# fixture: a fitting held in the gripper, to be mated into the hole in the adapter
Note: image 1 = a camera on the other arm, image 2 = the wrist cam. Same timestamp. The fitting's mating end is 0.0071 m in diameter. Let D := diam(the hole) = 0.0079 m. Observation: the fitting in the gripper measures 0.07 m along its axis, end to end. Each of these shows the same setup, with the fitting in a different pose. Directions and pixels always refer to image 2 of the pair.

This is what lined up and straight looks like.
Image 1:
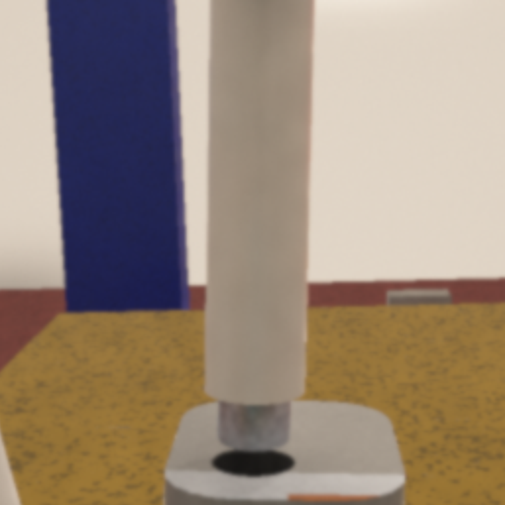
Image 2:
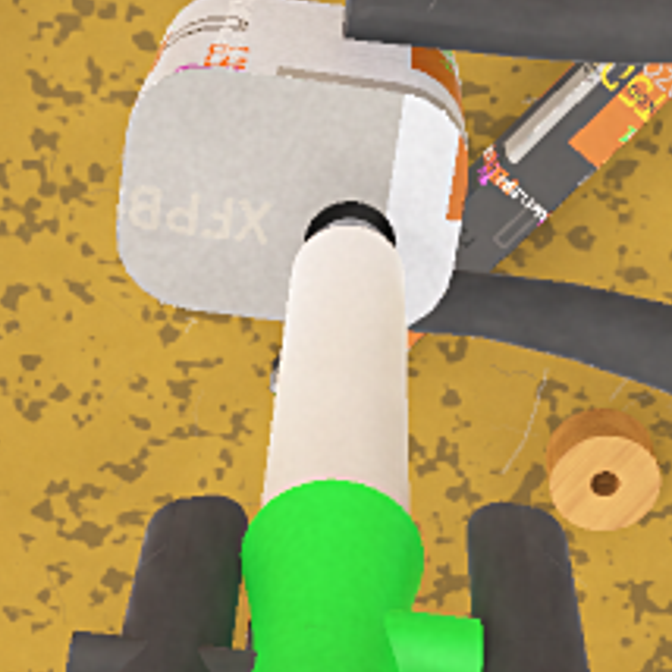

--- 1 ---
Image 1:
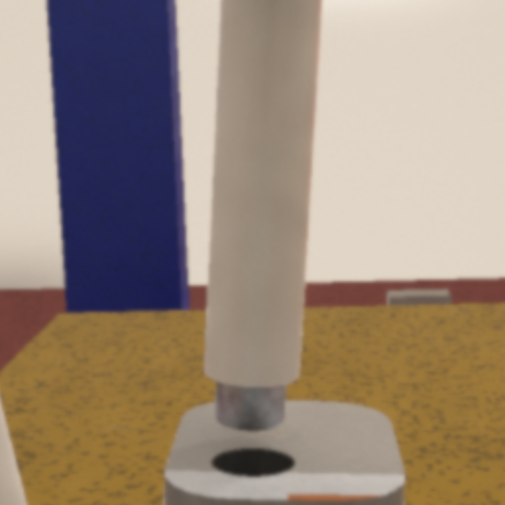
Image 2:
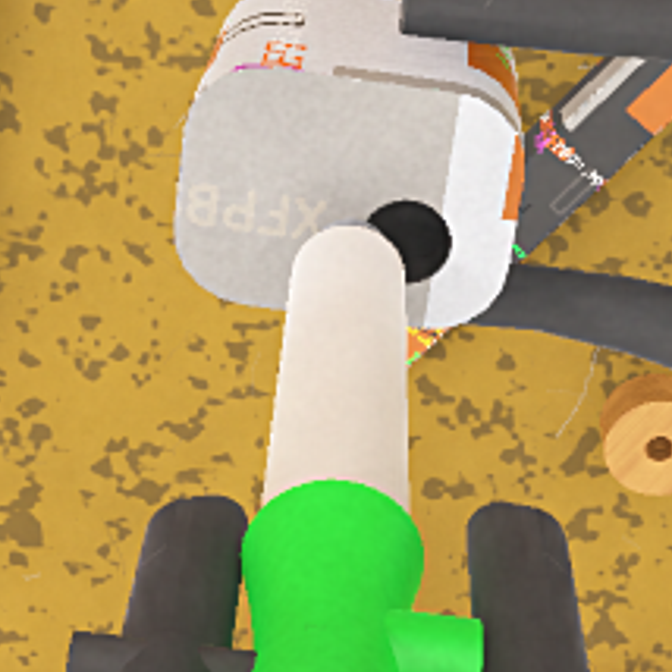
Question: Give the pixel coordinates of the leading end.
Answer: (349, 254)
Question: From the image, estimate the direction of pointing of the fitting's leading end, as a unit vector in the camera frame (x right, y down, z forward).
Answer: [-0.02, -0.29, 0.96]

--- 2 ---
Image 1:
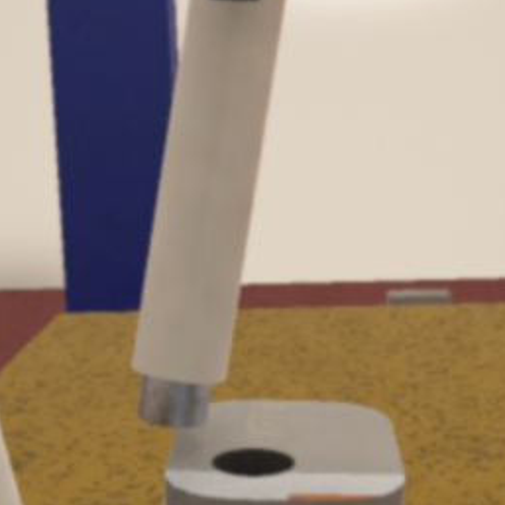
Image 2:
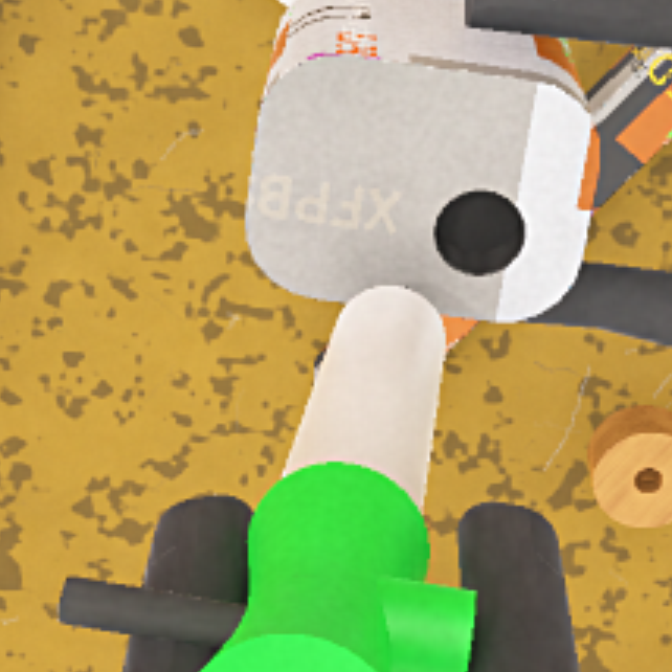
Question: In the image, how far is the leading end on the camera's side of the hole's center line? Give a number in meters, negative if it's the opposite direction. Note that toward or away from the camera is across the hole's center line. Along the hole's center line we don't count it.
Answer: -0.0073
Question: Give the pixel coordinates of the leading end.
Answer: (394, 322)
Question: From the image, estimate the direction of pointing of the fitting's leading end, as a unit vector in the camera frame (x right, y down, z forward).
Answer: [0.05, -0.15, 0.99]
